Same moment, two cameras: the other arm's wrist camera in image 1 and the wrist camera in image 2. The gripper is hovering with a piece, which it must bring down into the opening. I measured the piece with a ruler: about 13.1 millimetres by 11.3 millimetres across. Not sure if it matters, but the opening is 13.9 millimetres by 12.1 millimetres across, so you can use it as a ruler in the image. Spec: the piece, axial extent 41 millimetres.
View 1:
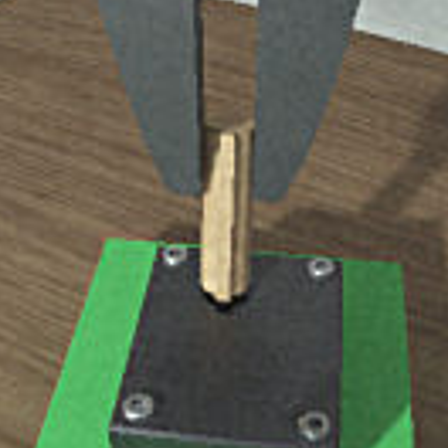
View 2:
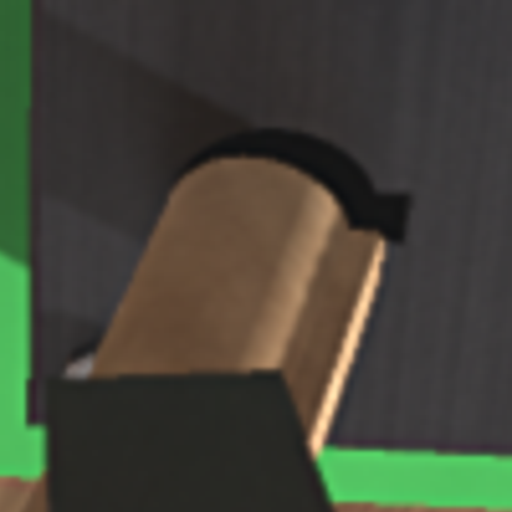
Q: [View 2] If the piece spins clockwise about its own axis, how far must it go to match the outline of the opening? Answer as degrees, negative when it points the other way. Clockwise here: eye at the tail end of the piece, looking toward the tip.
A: 1
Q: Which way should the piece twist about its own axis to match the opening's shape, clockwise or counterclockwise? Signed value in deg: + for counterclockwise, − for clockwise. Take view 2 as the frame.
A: -1
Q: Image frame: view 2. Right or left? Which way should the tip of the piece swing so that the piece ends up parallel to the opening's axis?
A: left
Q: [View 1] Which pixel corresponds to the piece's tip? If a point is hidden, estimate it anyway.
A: [225, 283]
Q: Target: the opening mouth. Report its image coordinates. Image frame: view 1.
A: [227, 289]
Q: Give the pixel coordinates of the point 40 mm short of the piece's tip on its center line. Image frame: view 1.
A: [230, 126]
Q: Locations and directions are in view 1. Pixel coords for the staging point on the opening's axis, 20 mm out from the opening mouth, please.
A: [229, 224]
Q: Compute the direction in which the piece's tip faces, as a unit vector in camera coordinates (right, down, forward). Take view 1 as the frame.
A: [0.02, 0.87, 0.49]
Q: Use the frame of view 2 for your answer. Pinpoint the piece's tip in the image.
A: [259, 231]
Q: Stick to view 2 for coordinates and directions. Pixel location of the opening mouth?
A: [274, 212]
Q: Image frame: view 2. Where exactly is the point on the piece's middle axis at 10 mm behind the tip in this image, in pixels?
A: [217, 332]
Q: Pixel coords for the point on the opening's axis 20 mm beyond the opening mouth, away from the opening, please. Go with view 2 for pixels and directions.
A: [258, 428]
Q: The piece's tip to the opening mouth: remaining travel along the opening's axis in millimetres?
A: 1 mm
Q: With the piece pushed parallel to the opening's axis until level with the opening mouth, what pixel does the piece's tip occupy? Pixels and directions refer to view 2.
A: [259, 220]
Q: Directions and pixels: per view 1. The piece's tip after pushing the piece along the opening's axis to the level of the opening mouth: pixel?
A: [225, 286]
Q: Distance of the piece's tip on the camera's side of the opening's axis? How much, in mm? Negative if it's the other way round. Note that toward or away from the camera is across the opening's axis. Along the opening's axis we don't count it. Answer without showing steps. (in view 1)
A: -1
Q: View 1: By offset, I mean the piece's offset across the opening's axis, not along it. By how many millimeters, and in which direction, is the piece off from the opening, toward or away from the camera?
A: 1 mm away from the camera
